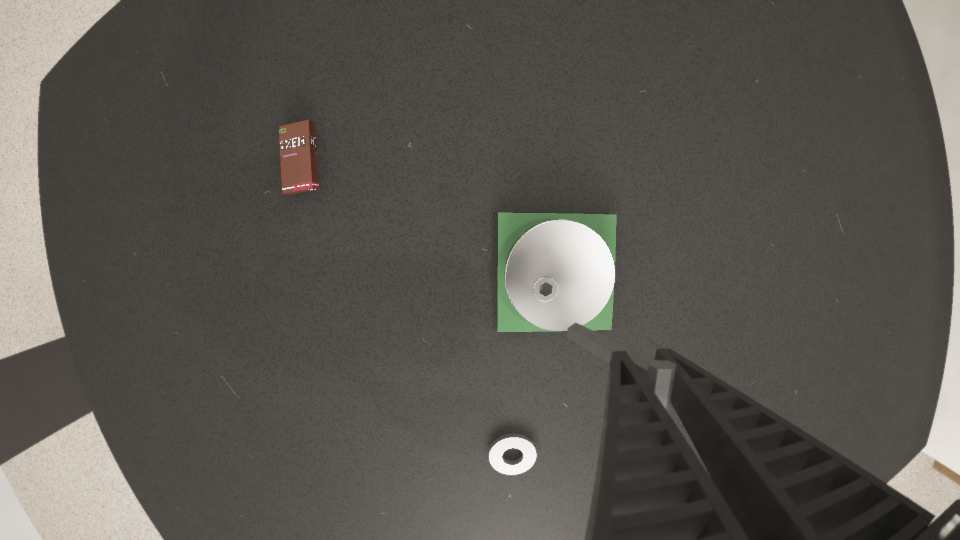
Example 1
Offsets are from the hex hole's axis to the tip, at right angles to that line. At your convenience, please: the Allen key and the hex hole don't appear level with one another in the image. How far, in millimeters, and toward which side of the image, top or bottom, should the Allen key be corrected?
Toward the top, 3.0 mm
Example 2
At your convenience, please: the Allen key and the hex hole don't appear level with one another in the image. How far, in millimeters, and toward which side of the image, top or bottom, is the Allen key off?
Toward the bottom, 3.0 mm
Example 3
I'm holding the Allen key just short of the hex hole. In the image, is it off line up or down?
down
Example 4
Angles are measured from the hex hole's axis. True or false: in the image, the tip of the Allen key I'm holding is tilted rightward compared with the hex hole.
False
